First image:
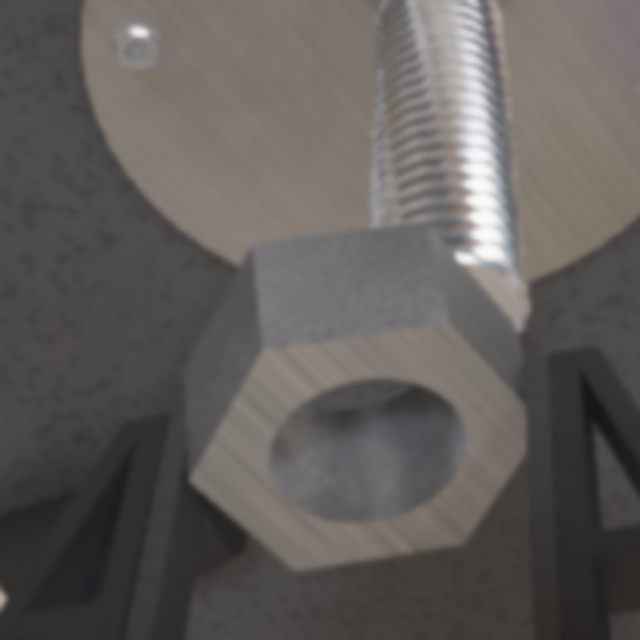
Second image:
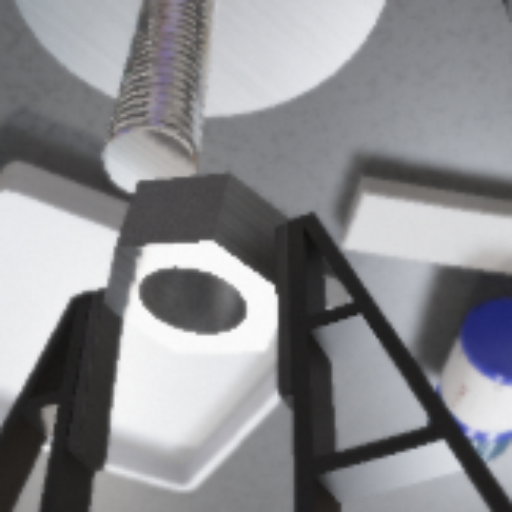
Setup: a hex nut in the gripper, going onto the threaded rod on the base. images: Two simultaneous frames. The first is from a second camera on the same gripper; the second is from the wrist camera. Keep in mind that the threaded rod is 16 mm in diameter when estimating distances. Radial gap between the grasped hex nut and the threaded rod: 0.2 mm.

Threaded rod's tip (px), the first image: x=448, y=316
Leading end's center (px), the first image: x=350, y=342
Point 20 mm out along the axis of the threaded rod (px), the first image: x=454, y=474
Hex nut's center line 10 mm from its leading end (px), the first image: x=363, y=422
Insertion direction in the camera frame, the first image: [-0.02, -0.57, 0.82]
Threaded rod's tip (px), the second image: x=149, y=164
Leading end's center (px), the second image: x=210, y=233
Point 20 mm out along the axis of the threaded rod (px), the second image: x=133, y=254
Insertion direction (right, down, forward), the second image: [0.04, -0.58, 0.81]
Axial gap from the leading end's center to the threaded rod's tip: 11 mm
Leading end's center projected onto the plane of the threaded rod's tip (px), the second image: x=214, y=187
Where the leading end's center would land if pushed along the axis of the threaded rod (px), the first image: x=353, y=263
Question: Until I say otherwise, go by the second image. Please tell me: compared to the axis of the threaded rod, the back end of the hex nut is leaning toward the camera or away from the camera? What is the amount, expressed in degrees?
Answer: 5° away
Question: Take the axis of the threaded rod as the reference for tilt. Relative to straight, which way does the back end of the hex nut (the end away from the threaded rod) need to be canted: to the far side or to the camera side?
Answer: Camera side
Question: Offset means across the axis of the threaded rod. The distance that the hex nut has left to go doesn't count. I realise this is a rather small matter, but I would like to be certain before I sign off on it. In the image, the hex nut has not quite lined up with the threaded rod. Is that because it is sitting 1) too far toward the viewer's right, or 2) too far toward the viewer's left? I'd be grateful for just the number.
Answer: 1
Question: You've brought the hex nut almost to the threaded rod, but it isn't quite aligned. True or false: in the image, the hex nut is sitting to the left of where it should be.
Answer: False
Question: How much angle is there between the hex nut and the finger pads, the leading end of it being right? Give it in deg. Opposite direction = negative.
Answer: +10
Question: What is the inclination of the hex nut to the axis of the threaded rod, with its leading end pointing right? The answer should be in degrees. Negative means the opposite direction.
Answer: +7
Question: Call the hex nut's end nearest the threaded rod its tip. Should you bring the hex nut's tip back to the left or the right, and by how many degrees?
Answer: The left, 7°
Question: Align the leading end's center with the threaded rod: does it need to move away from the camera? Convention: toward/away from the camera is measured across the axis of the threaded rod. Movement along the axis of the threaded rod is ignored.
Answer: No
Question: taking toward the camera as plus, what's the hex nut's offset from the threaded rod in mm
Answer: -3 mm
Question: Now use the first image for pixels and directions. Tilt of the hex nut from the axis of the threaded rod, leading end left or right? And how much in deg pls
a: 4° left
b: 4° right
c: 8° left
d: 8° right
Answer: c
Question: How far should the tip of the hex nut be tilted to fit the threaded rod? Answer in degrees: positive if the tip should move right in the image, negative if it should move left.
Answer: +8°
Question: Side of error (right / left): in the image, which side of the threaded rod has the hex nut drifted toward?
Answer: Left
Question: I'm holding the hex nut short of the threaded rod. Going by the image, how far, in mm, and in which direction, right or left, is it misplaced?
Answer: 9 mm, left
